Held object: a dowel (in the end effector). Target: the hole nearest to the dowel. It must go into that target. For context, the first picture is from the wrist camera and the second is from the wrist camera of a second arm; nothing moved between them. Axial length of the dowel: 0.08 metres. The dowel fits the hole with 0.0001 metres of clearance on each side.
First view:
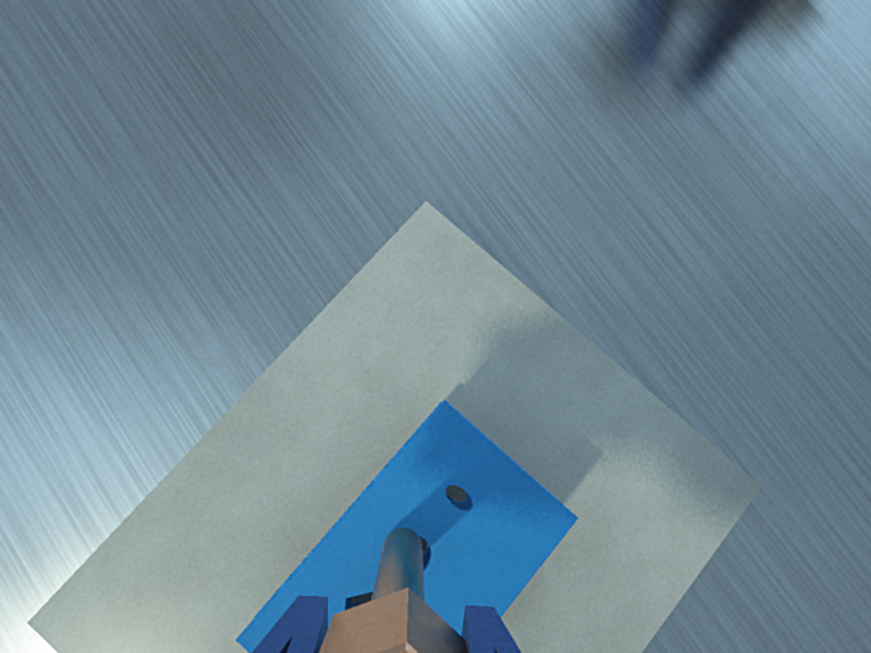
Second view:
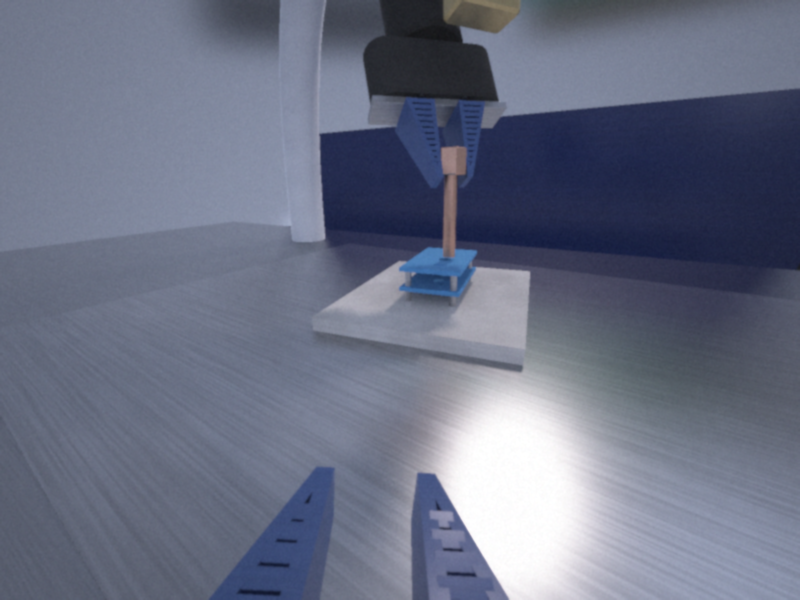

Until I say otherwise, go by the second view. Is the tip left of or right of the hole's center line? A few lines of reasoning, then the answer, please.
Tip at (448, 256), hole at (444, 259)
Gap along the axis ≈ 2.6 mm
Pushed straight in, it lands at (448, 259)
Its miss has a component of 3.9 px right
Scale that way ≈ 1.25 px/mm
Offset = 3.9 / 1.25 = 3.1 mm
Answer: right
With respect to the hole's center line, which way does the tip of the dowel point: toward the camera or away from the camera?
toward
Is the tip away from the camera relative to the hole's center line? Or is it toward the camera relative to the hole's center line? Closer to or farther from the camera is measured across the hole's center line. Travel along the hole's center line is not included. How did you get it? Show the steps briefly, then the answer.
The second view: tip at (448, 256), hole at (444, 259)
The first view: tip at (402, 547), hole at (411, 555)
Let g be the gap along the axis, d the offset away from the second view's camera, and s the offset to the right in the second view
s ≈ 3.1 mm
In the second view it looks 2.3 mm out along the axis: 0.97 g + 0.23 d = 2.3
In the first view it looks -1.7 mm out along the axis: 0.22 g + 0.85 d - 0.48 s = -1.7
Solving: g = 2.6 mm, d = -0.9 mm
Answer: toward
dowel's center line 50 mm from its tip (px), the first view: (395, 632)
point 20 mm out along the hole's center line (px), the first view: (412, 577)
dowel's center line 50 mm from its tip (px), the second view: (450, 191)
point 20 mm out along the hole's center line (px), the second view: (445, 234)
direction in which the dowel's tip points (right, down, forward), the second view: [0.02, 0.95, 0.31]
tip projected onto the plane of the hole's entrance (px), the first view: (402, 545)
